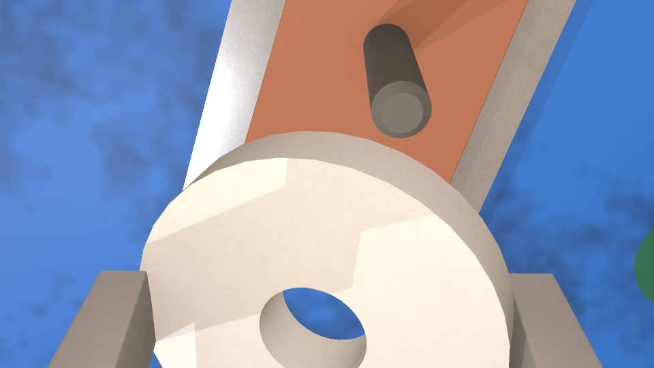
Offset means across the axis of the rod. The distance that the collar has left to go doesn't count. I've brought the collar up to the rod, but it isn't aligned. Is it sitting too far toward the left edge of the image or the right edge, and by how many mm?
The left edge, 13.3 mm
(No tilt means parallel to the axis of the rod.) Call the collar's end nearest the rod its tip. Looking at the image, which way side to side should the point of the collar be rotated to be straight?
Left
